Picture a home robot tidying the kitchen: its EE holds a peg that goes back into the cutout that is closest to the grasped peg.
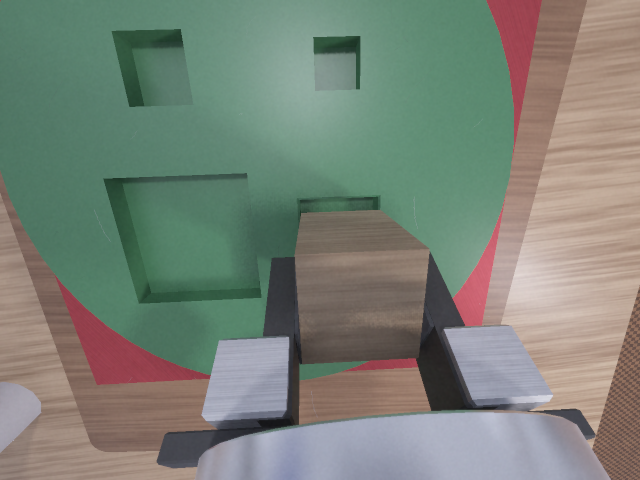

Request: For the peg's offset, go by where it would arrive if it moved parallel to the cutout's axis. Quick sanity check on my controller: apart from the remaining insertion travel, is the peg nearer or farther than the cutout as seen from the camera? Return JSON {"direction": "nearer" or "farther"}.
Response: {"direction": "farther"}
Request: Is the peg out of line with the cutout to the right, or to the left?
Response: left
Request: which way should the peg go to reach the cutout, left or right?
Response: right
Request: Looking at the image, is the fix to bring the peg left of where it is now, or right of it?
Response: The fix is to bring it right.
